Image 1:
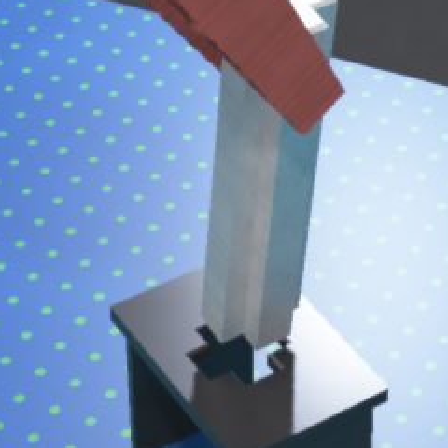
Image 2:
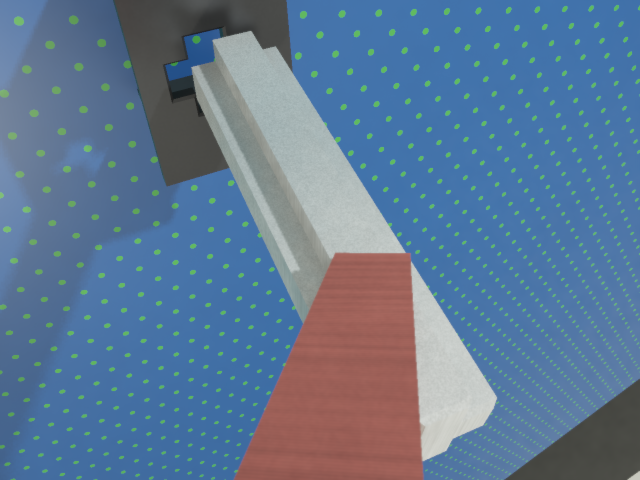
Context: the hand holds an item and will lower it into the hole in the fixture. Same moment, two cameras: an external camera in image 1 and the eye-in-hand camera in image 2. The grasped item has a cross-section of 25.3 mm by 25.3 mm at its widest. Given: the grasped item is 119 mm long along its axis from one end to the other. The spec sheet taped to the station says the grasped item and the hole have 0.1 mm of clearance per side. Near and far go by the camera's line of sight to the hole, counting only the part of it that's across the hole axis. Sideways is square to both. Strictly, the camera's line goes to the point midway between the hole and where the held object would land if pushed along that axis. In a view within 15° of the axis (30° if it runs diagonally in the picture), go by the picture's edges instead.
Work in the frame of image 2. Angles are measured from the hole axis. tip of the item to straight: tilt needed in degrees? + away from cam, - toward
+9°
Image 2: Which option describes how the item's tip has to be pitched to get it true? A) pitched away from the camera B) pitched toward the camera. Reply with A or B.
A
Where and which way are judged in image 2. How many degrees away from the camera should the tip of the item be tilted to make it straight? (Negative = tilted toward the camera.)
9°
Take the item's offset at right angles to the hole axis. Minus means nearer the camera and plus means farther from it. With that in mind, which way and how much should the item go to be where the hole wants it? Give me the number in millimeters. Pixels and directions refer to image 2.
+0.8 mm
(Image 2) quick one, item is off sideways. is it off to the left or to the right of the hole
to the right
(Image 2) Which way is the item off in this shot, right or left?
It's off to the right.
